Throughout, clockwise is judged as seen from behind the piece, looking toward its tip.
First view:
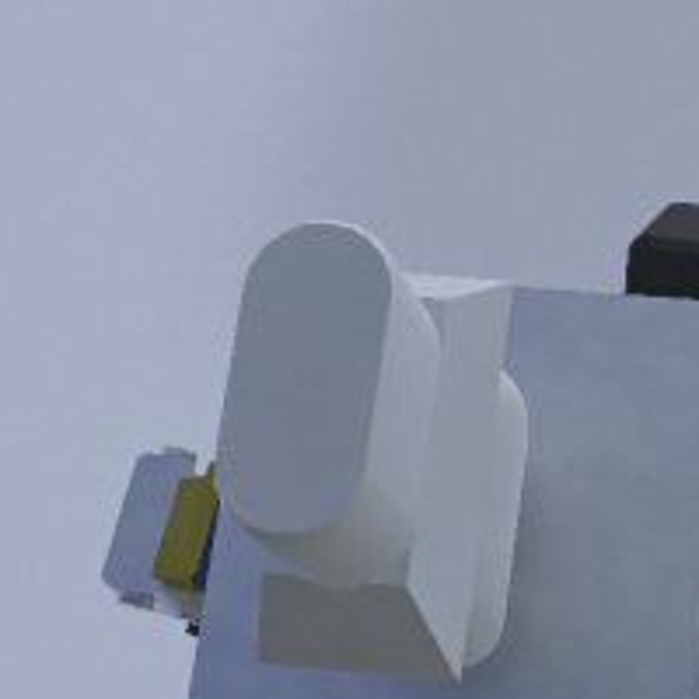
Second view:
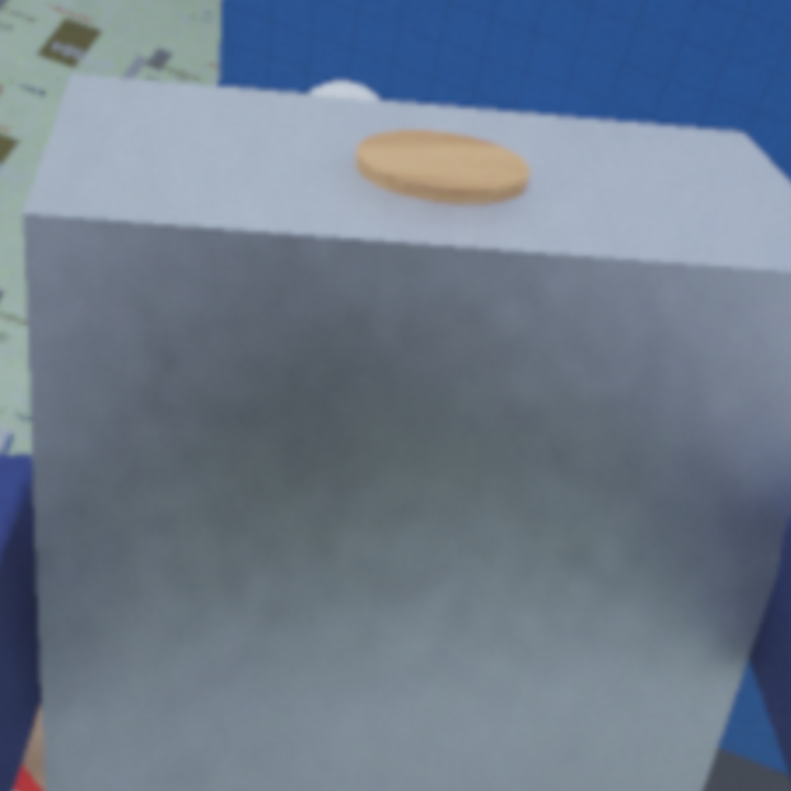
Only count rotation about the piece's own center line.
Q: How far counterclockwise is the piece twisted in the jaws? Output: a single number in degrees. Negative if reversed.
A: -8
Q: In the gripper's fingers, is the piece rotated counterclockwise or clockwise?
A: clockwise
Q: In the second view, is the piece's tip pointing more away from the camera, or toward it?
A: away
